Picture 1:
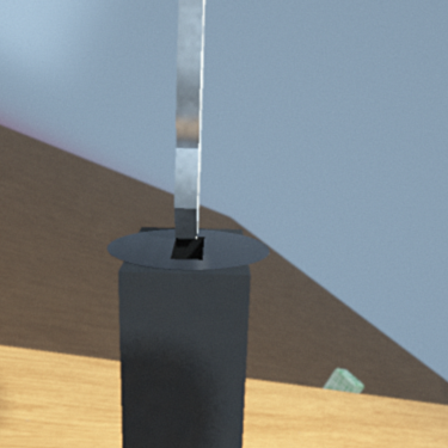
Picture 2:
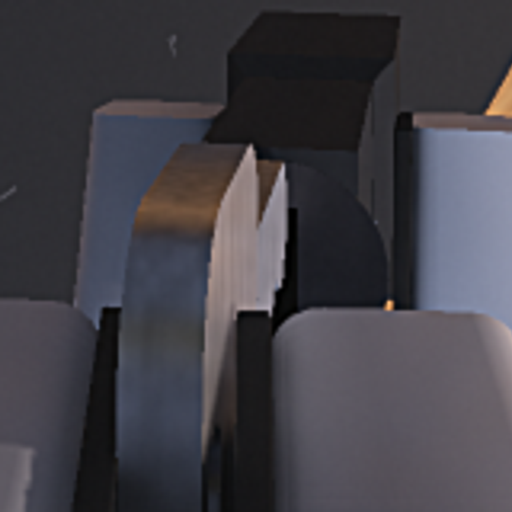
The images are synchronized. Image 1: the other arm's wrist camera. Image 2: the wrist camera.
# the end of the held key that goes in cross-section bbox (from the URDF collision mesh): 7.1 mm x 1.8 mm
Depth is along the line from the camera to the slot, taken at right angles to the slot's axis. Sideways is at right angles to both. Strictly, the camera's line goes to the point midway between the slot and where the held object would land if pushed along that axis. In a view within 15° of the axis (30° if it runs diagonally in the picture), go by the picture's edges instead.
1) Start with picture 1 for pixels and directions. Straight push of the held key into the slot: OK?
Not yet. Shift the held key 4 mm toward the viewer. Then push it straight in.
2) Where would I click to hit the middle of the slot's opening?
(188, 247)
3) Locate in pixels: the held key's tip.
(186, 235)
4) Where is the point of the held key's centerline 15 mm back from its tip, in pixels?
(190, 50)
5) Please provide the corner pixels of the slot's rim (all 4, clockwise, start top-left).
(176, 236), (204, 237), (203, 260), (169, 260)
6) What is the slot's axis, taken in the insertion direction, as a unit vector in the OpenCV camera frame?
[-0.02, 0.95, 0.31]
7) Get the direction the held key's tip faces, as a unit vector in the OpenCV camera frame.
[-0.03, 0.95, 0.31]
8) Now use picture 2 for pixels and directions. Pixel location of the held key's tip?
(271, 211)
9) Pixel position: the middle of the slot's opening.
(275, 274)
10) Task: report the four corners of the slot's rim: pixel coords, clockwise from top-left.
(255, 205), (298, 208), (296, 343), (253, 340)
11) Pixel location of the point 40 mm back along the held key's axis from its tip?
(171, 488)
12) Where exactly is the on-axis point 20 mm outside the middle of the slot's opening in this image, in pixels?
(236, 393)
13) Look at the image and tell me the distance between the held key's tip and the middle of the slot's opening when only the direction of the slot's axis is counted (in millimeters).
0 mm
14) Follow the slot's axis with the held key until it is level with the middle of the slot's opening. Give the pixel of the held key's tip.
(271, 210)
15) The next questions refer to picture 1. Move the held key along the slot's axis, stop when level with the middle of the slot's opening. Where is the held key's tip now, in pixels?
(186, 237)
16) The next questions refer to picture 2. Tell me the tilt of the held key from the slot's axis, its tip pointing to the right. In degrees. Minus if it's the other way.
-0.5
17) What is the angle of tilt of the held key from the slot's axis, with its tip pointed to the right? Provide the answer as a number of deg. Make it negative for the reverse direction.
-0.5
